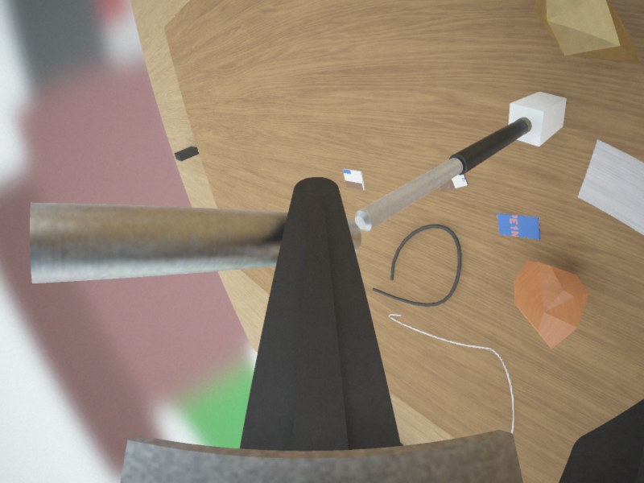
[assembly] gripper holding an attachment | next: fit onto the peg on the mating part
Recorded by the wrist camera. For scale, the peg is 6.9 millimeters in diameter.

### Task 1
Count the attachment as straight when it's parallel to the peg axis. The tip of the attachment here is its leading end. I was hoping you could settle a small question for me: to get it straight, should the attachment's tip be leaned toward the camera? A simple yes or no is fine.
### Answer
Yes
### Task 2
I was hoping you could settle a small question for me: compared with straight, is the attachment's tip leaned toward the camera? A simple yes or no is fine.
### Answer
No
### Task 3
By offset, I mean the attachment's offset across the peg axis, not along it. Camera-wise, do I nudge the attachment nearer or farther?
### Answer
nearer
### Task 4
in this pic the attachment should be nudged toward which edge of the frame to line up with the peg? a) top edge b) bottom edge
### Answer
a
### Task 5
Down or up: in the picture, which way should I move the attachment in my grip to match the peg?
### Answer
up
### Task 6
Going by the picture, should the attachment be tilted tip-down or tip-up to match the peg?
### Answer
tip-up
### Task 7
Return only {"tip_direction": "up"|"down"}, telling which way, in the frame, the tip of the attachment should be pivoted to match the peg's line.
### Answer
{"tip_direction": "up"}
